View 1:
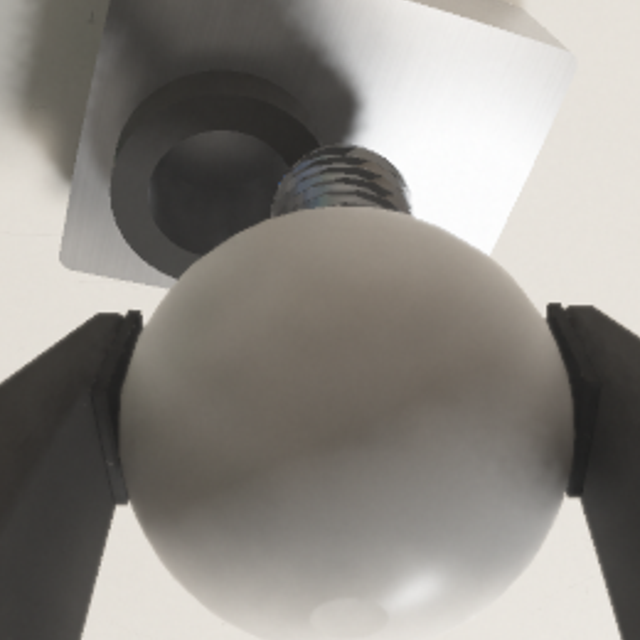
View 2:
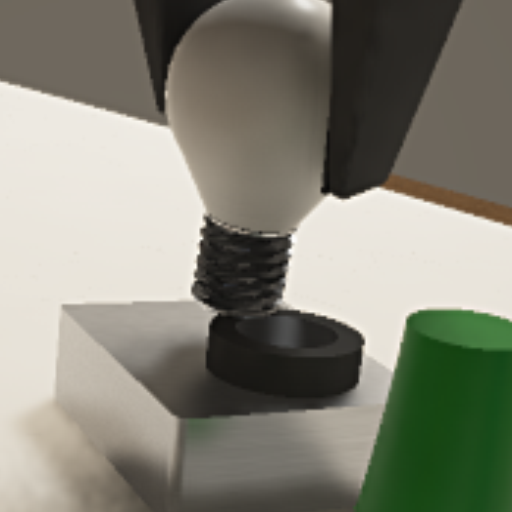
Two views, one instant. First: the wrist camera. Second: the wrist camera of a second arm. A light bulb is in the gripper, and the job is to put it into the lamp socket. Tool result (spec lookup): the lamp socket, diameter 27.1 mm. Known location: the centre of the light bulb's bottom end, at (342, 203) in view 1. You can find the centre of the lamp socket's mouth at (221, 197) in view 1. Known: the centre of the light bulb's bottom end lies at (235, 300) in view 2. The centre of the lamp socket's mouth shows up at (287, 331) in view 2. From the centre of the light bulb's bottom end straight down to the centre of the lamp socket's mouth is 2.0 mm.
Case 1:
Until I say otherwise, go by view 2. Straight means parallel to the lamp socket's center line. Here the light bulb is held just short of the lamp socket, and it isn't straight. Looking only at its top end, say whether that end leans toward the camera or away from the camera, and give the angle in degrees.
Toward the camera, 8°
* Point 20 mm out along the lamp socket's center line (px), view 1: (224, 259)
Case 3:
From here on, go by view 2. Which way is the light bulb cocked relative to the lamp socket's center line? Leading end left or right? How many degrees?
4 degrees left
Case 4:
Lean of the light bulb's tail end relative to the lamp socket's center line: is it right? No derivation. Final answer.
Yes
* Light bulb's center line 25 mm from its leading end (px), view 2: (251, 216)
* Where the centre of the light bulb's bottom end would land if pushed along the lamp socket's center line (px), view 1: (341, 198)
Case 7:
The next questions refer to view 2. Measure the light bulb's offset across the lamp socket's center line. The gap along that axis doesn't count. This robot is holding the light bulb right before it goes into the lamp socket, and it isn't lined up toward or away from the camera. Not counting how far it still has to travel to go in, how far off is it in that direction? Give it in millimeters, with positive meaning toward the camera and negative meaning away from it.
-16.7 mm
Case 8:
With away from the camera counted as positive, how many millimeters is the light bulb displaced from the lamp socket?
16.7 mm
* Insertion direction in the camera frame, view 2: [-0.08, 0.97, 0.24]
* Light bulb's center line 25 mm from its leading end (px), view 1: (343, 279)
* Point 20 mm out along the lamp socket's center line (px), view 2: (296, 258)
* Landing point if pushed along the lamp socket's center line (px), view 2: (234, 307)
